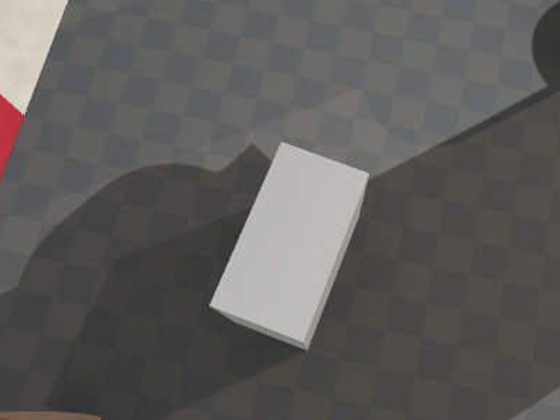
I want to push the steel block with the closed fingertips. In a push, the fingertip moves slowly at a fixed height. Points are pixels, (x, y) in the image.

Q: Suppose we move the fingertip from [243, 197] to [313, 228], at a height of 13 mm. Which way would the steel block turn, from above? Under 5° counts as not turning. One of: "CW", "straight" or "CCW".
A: CW
